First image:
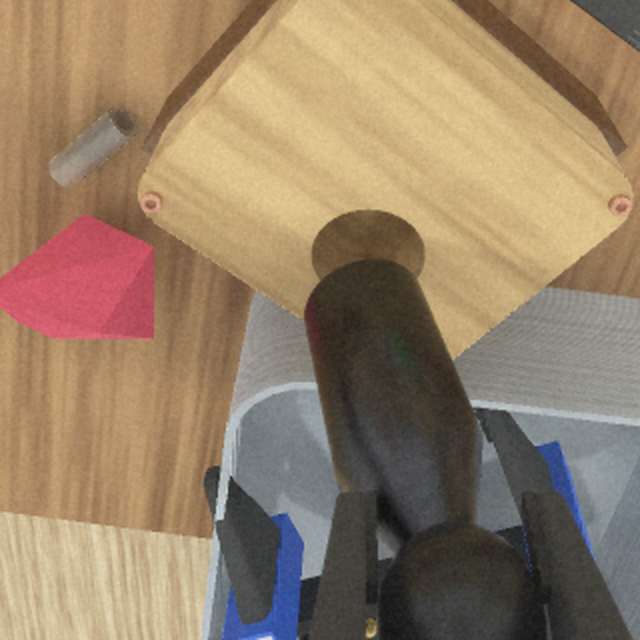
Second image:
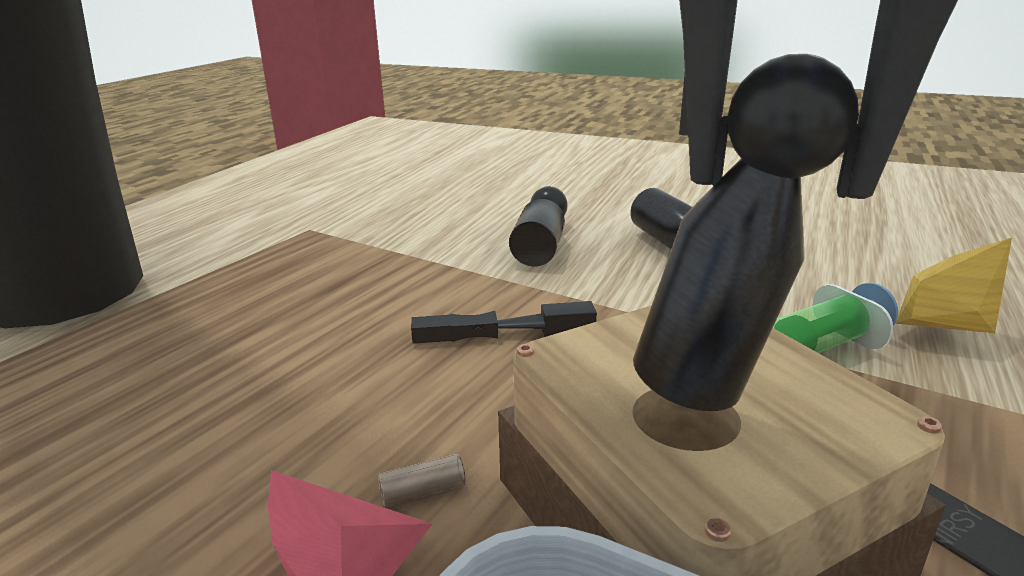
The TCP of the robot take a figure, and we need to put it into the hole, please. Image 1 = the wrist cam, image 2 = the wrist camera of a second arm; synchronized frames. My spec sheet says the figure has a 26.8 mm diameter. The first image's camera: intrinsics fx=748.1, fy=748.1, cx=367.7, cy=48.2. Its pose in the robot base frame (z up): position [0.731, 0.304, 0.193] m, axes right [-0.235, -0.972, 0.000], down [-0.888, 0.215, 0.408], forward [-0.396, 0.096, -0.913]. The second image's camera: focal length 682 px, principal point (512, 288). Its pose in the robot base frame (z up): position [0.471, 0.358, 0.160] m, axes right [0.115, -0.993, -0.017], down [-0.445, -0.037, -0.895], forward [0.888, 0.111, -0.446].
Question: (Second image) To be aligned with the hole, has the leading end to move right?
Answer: Yes

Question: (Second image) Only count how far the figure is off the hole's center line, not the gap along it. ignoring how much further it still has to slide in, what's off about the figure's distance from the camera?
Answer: it's too close

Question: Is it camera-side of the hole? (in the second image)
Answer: Yes.
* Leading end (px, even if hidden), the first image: (363, 307)
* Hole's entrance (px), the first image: (368, 256)
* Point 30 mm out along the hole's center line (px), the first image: (368, 356)
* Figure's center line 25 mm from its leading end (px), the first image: (391, 397)
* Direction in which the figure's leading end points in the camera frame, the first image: [-0.22, -0.38, 0.90]
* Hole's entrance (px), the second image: (685, 416)
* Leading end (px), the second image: (685, 376)
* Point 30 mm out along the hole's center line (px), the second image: (698, 313)
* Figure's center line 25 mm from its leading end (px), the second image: (721, 289)
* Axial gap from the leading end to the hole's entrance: 14 mm
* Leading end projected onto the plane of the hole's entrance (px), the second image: (680, 421)
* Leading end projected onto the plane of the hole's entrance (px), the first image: (364, 265)
